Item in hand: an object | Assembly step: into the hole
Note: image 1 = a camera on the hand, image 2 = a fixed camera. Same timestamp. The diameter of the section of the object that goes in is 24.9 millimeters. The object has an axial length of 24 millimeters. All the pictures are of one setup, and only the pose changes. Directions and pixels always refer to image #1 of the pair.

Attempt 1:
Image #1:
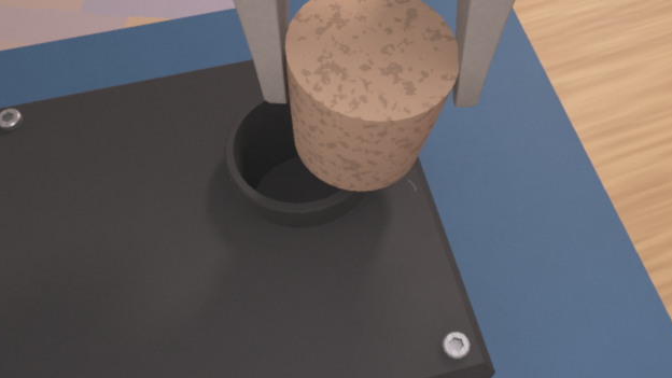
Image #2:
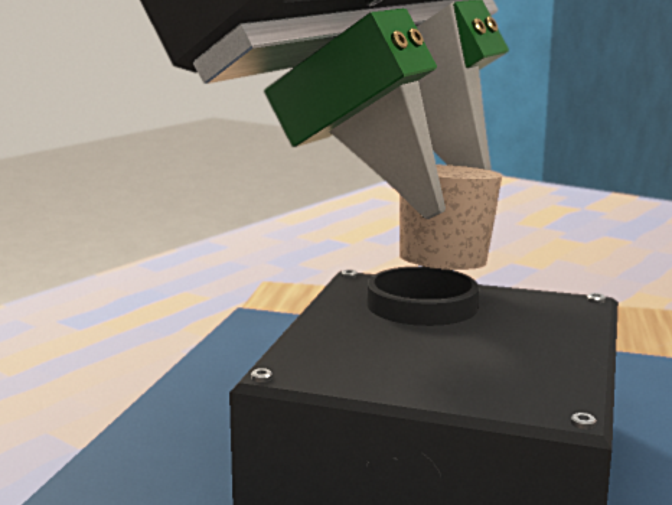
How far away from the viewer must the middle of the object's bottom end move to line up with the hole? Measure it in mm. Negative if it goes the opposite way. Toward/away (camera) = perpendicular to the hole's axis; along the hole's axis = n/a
1
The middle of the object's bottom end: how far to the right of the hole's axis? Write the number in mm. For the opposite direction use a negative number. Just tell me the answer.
11
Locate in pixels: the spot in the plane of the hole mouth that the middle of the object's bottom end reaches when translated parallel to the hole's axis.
(357, 146)

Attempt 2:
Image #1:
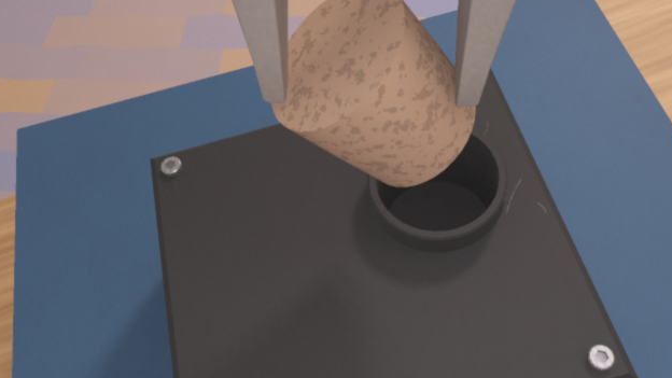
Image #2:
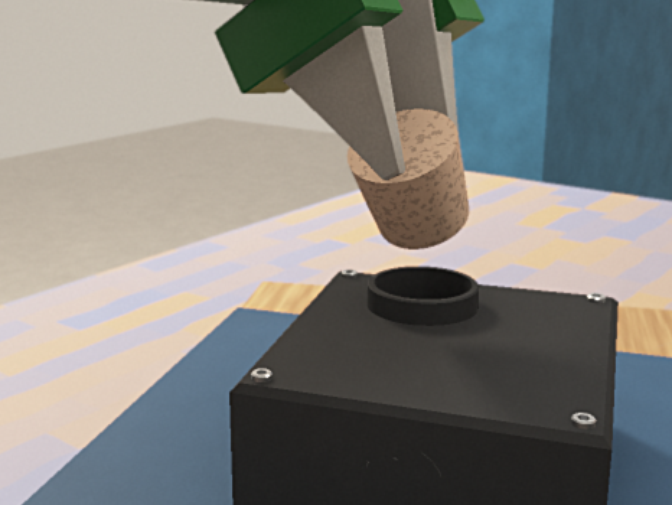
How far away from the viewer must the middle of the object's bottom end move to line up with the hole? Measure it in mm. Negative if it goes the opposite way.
1
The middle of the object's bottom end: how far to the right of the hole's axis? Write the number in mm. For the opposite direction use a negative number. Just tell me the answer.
-3
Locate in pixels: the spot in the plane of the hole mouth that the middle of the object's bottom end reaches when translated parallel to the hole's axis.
(421, 181)

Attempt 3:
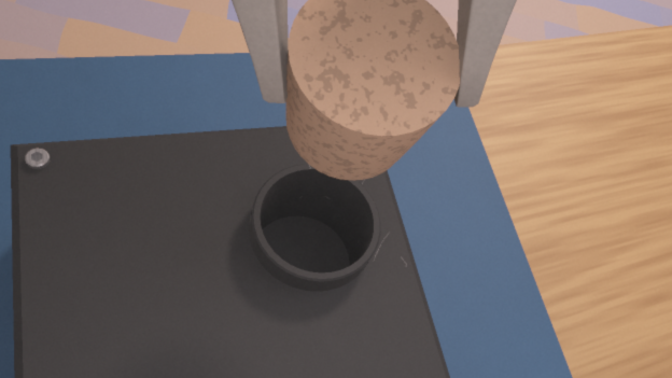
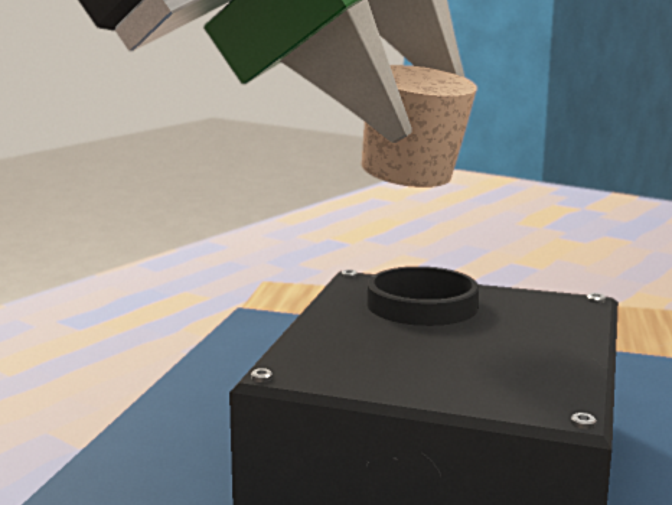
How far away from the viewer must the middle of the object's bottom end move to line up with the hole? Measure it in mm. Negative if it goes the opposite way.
-5
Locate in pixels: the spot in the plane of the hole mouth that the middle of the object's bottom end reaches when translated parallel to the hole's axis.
(318, 196)

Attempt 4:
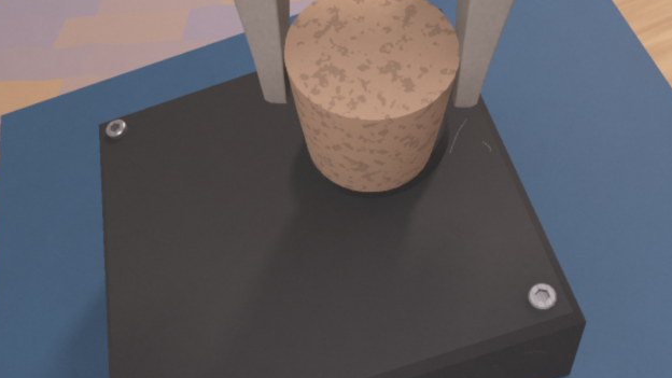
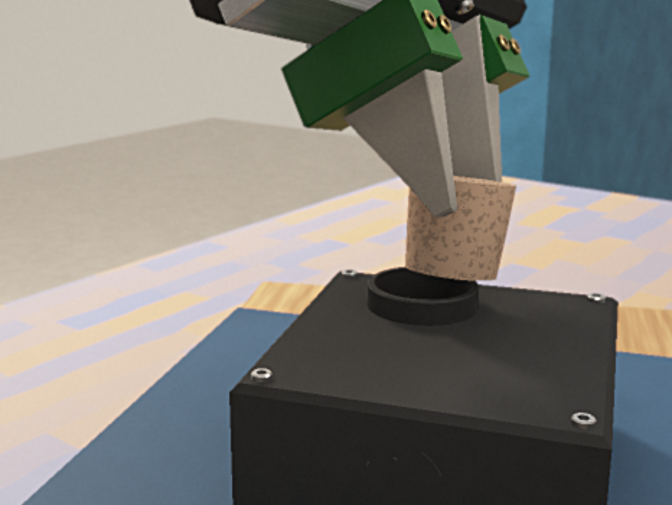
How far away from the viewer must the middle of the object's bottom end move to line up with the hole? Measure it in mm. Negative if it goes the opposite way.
7
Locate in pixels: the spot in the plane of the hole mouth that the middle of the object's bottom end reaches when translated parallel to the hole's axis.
(374, 149)

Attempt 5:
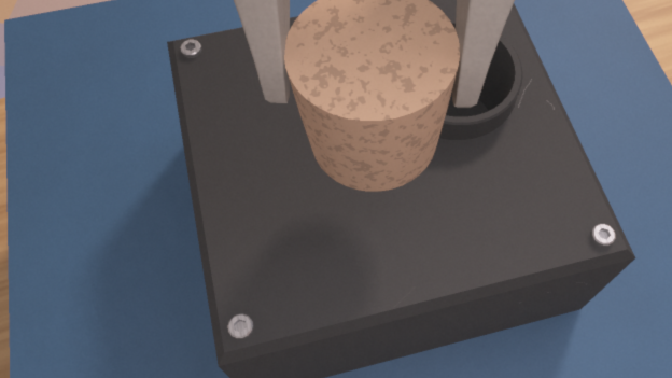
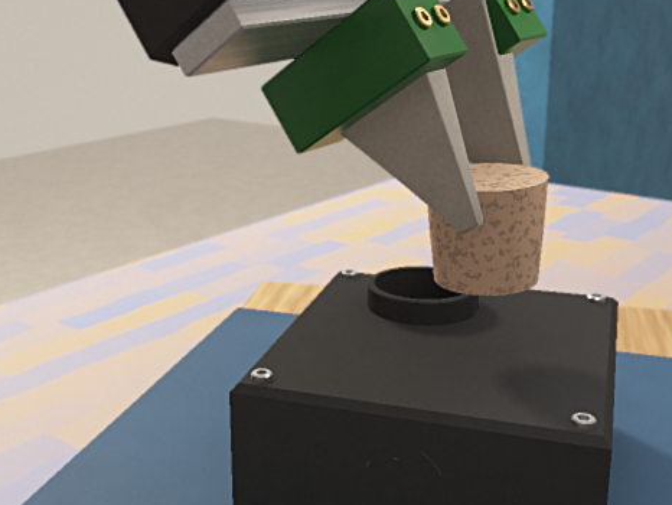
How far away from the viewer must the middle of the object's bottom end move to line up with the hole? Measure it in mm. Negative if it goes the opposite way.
27
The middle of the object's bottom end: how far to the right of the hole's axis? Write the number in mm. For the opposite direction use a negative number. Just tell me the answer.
-14
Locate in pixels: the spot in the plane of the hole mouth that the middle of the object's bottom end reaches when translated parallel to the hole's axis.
(373, 165)
